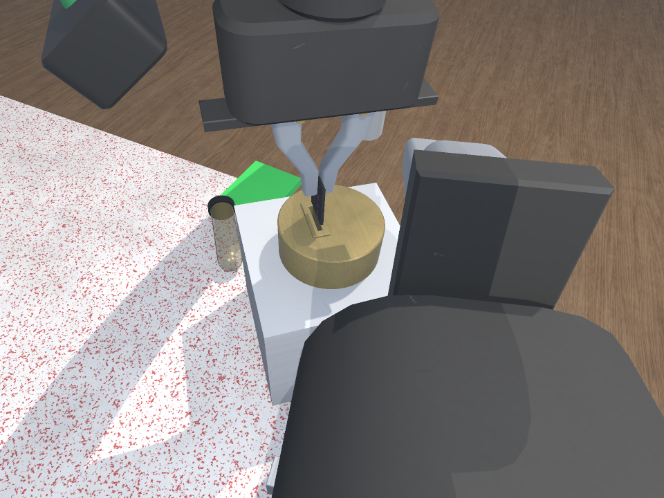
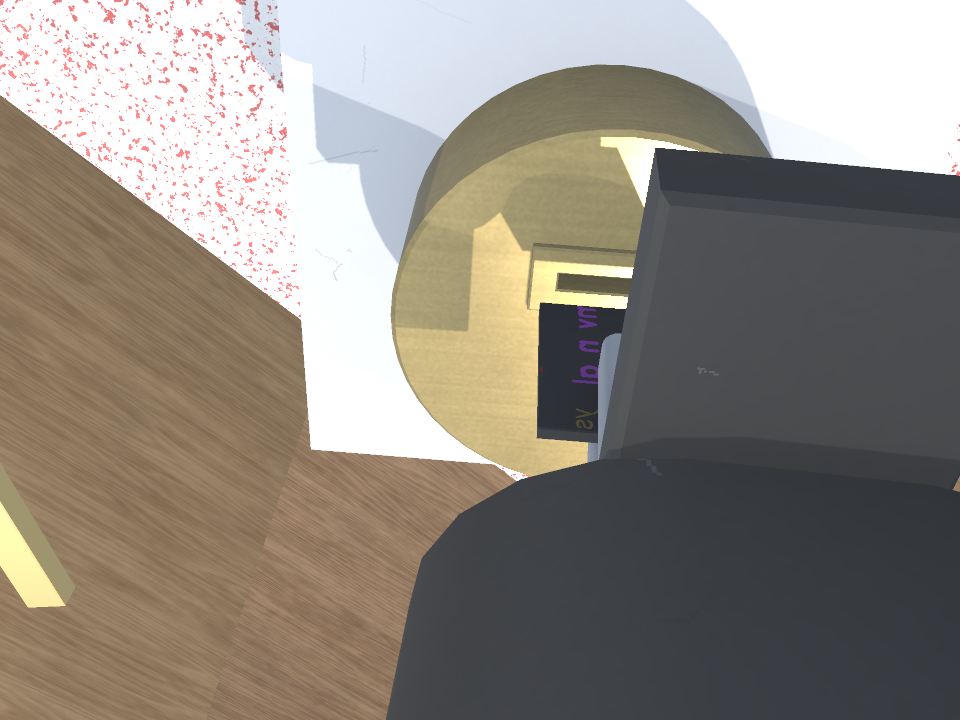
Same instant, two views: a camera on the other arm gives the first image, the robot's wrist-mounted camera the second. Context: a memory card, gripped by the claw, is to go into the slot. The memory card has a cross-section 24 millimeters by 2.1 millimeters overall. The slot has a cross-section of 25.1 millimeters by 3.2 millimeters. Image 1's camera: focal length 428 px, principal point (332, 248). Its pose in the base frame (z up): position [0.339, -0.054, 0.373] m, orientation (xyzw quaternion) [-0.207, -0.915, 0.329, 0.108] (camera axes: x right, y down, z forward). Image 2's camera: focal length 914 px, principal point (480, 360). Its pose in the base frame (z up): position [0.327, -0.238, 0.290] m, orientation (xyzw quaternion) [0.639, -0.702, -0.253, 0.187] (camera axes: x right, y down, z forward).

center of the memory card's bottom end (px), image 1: (317, 212)
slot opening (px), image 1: (315, 217)
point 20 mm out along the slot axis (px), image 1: (316, 197)
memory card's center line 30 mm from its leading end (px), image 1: (318, 179)
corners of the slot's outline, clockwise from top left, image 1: (308, 206), (312, 205), (322, 229), (318, 230)
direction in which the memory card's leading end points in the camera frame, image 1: [-0.06, 0.65, 0.76]
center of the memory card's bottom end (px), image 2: (611, 312)
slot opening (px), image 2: (630, 287)
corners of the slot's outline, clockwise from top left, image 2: (559, 274), (704, 285), (700, 301), (557, 289)
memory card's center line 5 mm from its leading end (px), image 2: (613, 329)
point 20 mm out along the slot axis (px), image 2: (639, 355)
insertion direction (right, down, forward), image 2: [0.06, -0.60, 0.80]
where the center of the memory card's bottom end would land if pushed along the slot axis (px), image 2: (608, 285)
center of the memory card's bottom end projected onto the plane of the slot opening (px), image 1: (316, 221)
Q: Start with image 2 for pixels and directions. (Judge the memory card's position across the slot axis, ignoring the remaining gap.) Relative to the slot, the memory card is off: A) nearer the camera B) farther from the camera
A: A
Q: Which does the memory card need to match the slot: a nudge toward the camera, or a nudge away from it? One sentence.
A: It needs a nudge away from the camera.
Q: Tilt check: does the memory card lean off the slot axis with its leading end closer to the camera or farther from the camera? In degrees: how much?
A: 0°
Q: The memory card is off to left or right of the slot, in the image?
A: Left
